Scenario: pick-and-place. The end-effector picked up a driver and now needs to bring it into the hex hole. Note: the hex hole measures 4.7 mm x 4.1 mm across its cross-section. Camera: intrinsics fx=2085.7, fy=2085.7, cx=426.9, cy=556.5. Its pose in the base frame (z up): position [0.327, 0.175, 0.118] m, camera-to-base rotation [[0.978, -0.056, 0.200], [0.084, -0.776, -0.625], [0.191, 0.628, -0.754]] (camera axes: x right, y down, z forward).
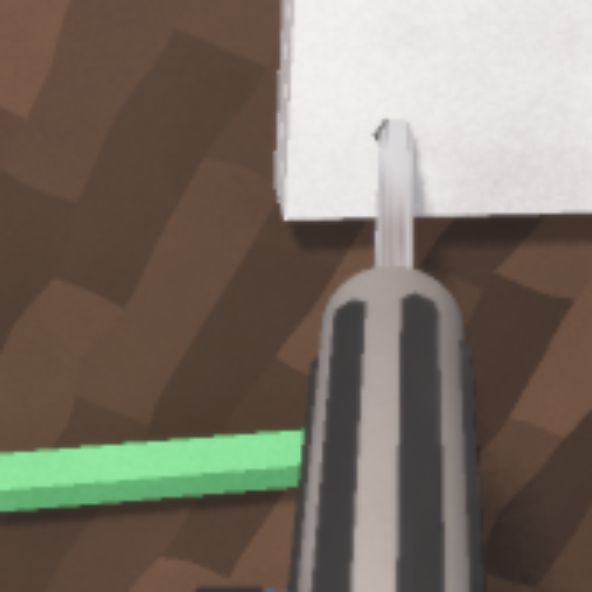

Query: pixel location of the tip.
(397, 133)
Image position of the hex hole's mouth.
(393, 134)
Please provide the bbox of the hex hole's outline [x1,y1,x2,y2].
[374, 118, 412, 150]
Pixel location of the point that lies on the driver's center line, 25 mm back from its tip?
(395, 214)
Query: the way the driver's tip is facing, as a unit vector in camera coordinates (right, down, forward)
[0.00, -0.51, 0.86]
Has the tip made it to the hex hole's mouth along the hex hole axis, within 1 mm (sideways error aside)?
yes
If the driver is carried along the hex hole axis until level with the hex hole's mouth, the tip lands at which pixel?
(396, 130)
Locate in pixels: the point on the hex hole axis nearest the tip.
(394, 136)
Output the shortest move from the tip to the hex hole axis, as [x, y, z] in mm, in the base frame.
[-0.3, -0.5, 0.0]
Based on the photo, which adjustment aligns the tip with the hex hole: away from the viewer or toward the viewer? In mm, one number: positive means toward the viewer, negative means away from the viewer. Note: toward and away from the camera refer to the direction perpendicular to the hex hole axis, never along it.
-0.3
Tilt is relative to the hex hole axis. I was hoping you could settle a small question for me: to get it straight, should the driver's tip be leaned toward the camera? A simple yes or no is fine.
Yes
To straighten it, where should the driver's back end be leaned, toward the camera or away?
It should be leaned away from the camera.
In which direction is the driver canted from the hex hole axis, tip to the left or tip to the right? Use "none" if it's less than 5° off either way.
right
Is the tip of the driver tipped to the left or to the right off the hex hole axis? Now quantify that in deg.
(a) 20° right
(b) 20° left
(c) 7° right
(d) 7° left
c
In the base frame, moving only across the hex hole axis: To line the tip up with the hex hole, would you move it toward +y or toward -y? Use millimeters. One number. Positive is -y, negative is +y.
0.5
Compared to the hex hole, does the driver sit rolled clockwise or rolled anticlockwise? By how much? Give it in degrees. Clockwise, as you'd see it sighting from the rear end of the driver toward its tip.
Hard to tell from this view: probably between 14° clockwise and 14° anticlockwise. A closer look or another angle would help.
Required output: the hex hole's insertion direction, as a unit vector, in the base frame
[0.00, 0.00, -1.00]
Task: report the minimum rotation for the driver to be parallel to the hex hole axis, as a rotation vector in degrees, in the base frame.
[8, 11, 0]
